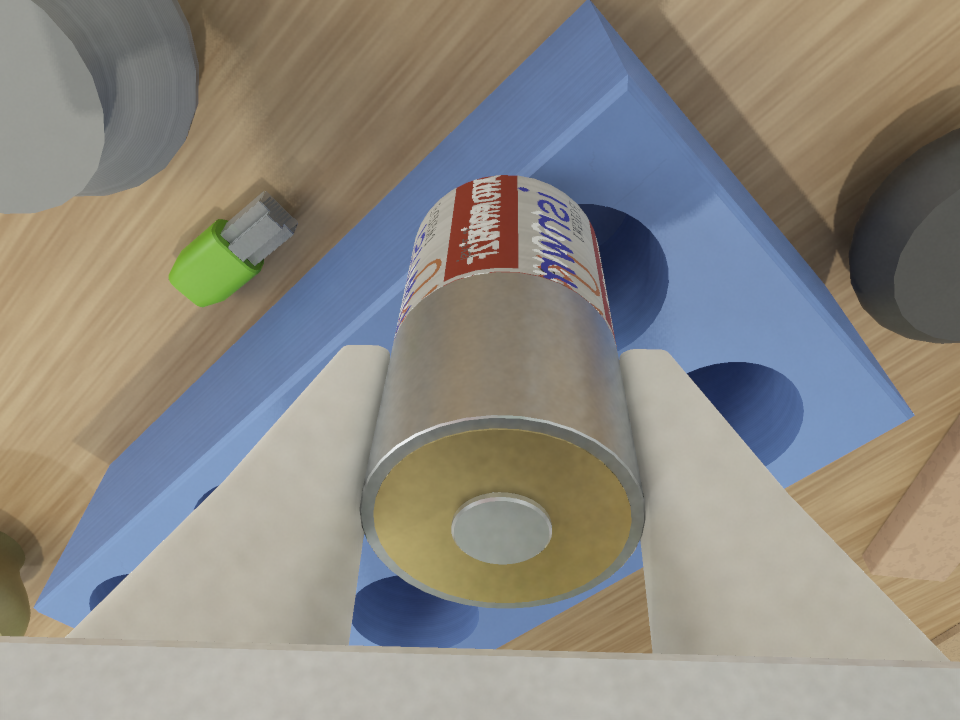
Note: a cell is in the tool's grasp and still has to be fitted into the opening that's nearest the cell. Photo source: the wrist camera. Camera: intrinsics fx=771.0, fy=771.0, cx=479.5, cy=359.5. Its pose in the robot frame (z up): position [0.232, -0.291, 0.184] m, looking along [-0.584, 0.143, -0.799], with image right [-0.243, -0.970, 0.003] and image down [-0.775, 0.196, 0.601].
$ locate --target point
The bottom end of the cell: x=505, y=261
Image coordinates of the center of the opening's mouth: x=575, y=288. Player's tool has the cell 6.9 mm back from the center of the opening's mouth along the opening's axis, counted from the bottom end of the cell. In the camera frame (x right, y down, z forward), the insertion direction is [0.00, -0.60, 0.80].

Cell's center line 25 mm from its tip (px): x=504, y=342
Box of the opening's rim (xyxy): [483, 204, 668, 362]
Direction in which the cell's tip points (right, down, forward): [0.03, -0.60, 0.80]
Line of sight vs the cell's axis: 30°
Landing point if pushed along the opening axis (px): x=504, y=242
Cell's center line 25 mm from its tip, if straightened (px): x=510, y=342
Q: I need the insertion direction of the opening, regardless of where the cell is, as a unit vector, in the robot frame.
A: [0.00, 0.00, -1.00]
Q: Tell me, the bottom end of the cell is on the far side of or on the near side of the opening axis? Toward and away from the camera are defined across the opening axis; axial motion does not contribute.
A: Near side
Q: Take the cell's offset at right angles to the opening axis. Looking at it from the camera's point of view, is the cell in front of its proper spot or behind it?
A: front
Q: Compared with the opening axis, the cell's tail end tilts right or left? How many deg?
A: 2° left
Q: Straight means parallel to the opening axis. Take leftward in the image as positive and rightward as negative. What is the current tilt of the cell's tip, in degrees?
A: -2°
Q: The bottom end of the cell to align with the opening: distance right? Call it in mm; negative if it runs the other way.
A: 12
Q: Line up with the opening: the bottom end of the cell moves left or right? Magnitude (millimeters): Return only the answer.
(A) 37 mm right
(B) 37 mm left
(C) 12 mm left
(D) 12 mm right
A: D
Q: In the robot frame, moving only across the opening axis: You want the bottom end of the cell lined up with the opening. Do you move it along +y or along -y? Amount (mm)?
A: 11 mm -y
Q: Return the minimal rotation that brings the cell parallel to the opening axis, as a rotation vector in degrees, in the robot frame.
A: [2, 0, 0]
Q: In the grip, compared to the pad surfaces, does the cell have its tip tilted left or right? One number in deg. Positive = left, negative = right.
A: 0
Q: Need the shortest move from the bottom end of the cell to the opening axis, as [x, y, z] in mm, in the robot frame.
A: [-13.2, -11.1, 0.0]
